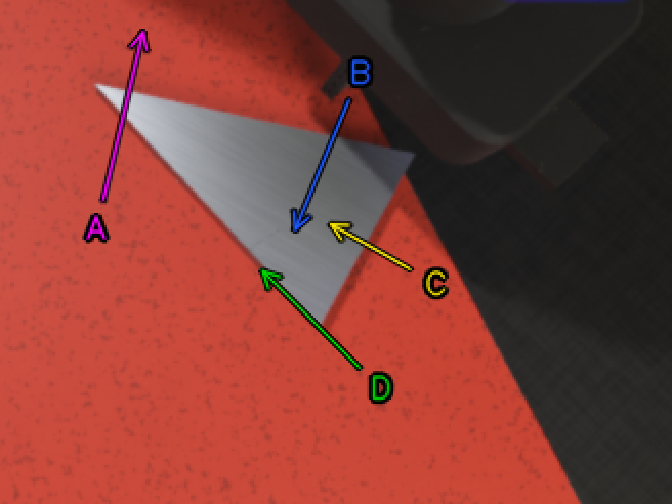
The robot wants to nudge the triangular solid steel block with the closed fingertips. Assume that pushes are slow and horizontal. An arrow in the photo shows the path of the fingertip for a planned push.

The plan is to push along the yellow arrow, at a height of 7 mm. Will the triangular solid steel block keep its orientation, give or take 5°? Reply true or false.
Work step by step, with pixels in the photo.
The push goes from [410, 269] to [331, 224].
In the photo, it goes mostly left.
The center of mass is at [272, 189].
The push's line passes through the center of mass.
Pushing left, through the center of mass, slides it with almost no turn.
Answer: true
